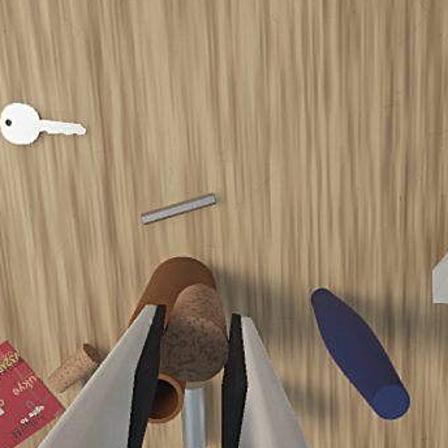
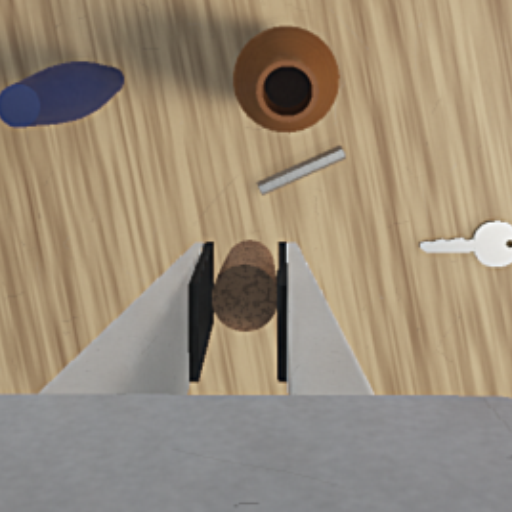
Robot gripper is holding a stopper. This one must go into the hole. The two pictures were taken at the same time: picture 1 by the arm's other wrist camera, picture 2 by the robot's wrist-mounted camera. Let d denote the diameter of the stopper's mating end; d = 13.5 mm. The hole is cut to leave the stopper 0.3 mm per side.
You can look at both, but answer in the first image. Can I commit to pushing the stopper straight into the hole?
Not yet. Shift the stopper 7 mm left and 41 mm to the far side. Then slide it straight in.
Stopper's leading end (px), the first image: (199, 306)
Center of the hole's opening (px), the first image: (156, 399)
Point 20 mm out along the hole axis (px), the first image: (148, 430)
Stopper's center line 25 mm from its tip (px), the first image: (194, 344)
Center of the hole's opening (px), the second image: (287, 91)
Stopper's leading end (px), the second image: (250, 264)
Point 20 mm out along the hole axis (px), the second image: (288, 96)
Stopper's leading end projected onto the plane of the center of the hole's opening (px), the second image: (253, 235)
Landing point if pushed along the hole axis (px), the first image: (202, 280)

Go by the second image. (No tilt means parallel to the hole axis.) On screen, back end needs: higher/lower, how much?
Lower, 2°

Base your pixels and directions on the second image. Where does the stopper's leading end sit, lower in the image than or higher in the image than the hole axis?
Lower

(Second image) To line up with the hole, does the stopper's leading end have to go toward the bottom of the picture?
No
